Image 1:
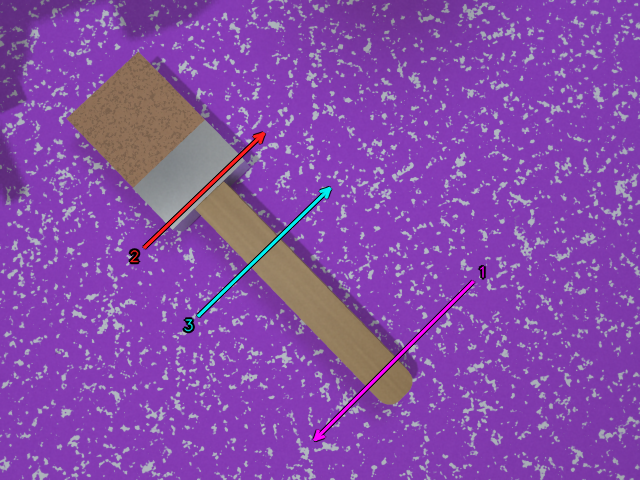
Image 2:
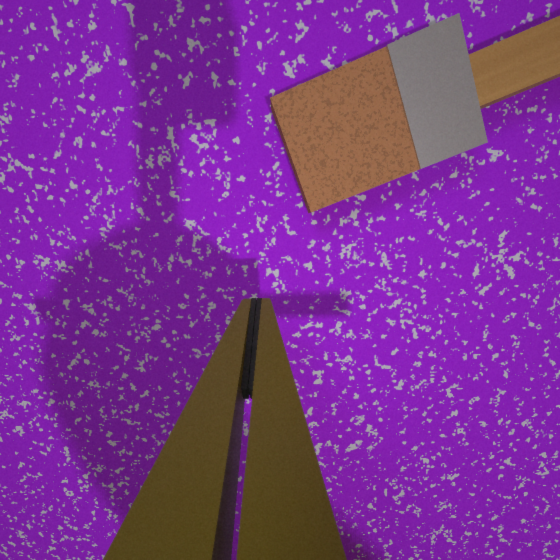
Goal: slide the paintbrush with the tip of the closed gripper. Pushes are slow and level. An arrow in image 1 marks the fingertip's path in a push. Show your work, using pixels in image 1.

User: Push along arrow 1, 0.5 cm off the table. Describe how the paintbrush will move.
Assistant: Center of mass: [222, 206]
Path: [472, 282] to [315, 439]
Looking along the push, its line passes 10.6 cm left of the center of mass.
Pushing on the left turns it clockwise.
Answer: It slides, and turns clockwise by about 25° (seen from above).
